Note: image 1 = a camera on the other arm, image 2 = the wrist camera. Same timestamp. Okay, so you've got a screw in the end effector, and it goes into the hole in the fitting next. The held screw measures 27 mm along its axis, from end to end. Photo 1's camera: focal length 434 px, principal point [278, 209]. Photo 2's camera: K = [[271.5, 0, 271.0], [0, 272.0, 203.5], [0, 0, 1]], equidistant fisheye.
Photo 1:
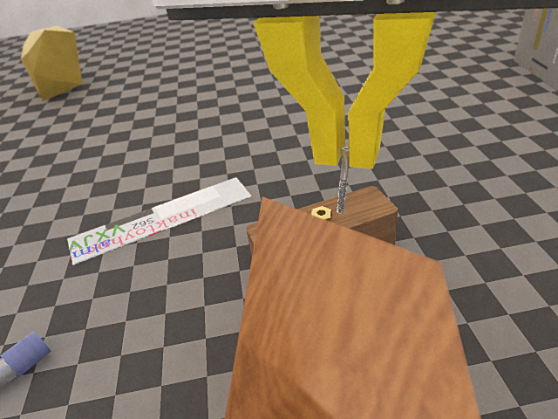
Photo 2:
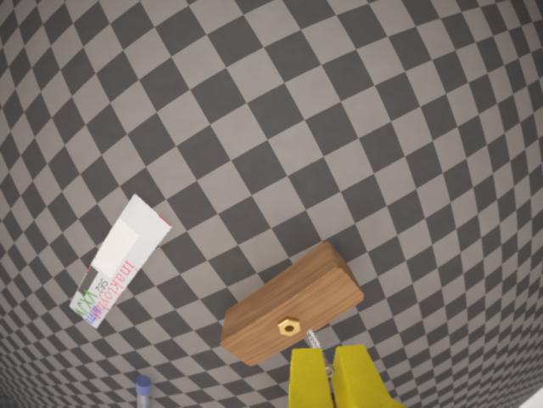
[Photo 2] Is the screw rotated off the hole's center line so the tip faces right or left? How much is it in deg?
left, 5°
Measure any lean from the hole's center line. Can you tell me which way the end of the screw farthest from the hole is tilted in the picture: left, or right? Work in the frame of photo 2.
Right
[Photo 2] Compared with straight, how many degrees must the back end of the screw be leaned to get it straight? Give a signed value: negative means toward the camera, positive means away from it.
+13°
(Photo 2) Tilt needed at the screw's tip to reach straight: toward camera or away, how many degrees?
Toward, 13°
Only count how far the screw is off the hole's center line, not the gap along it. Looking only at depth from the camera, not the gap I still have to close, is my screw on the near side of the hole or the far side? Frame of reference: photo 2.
It's on the far side.
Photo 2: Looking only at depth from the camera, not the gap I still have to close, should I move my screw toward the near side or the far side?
Toward the near side.
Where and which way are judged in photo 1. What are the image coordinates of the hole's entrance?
[321, 212]
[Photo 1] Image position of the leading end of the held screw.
[340, 212]
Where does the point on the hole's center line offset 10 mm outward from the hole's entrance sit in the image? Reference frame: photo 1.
[320, 193]
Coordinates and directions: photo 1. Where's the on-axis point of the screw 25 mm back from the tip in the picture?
[346, 153]
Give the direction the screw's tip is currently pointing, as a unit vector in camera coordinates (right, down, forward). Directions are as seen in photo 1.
[-0.03, 0.90, 0.44]
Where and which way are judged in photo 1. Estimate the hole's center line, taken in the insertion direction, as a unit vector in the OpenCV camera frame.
[0.10, 0.78, 0.62]
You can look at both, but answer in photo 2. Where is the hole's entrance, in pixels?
[289, 328]
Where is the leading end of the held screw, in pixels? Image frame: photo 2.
[310, 332]
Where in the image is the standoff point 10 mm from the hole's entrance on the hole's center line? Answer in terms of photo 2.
[291, 346]
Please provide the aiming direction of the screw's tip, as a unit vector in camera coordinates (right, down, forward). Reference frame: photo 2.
[-0.07, -0.06, 1.00]
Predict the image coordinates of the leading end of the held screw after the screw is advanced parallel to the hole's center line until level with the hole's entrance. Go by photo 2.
[309, 328]
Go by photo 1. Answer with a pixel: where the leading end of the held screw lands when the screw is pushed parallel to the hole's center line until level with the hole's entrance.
[340, 216]
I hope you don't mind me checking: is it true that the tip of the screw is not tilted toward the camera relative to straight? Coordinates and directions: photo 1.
No
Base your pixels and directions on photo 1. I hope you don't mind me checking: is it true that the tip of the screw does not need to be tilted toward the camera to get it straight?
Yes
